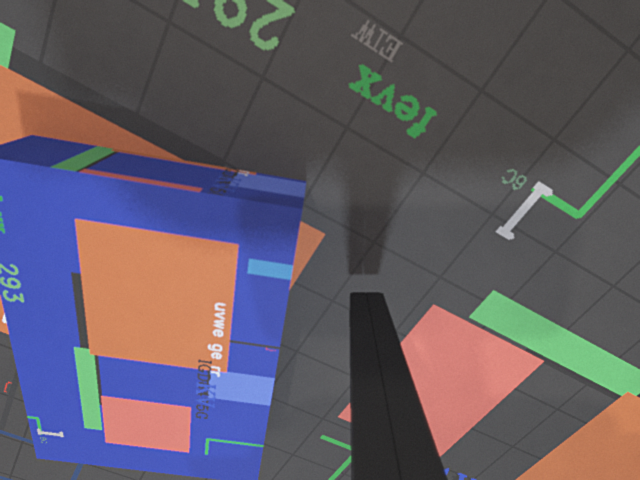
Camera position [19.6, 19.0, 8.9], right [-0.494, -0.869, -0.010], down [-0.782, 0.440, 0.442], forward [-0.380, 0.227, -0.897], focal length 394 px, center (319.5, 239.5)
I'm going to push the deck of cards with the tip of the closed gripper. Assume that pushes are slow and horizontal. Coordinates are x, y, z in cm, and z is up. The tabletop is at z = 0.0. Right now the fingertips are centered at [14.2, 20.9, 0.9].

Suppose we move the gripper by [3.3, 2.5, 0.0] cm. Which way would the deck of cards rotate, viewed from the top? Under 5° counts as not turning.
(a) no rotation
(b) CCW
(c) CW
b

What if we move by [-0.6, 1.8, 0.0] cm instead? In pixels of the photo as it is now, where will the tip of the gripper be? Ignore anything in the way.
[313, 344]
